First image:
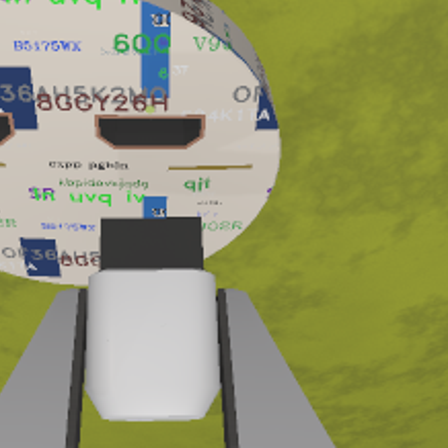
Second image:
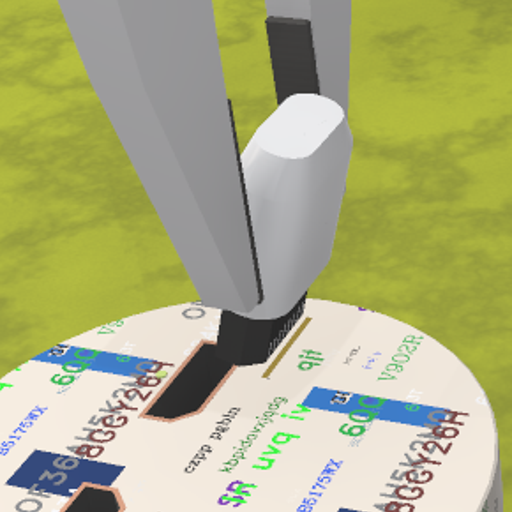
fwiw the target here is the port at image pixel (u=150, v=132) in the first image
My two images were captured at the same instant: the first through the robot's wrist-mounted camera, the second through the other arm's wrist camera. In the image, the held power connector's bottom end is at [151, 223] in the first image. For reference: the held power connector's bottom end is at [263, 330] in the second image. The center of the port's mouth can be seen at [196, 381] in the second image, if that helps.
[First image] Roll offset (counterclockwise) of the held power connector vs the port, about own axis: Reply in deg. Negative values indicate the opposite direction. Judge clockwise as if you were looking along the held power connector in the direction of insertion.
0
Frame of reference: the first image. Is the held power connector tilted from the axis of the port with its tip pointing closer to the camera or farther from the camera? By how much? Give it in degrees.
Closer, 17°
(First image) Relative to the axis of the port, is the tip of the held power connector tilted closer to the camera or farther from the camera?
Closer
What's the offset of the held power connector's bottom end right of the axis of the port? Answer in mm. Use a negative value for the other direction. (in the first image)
0
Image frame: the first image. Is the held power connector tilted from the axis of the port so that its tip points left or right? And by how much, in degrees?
Left, 1°
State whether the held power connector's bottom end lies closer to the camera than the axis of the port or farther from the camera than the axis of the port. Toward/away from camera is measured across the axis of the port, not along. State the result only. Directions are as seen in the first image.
Farther
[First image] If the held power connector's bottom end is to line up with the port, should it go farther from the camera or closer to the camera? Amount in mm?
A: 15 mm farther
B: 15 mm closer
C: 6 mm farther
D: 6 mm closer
B
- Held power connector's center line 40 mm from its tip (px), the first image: [152, 401]
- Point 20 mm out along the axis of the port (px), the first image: [149, 200]
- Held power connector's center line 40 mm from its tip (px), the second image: [296, 143]
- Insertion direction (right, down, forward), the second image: [0.06, 0.85, 0.52]
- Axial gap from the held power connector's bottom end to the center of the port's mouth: 14 mm
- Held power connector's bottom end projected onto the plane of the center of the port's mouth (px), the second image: [274, 393]
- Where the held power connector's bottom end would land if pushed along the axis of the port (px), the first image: [151, 179]
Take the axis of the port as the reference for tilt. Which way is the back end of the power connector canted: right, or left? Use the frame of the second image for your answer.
It's canted right.
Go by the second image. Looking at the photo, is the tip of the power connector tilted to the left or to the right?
To the left.
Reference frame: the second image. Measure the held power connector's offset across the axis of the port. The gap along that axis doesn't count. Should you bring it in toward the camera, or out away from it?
Out away from it
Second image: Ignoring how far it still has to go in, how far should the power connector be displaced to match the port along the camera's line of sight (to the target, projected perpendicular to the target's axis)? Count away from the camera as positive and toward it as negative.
+8 mm
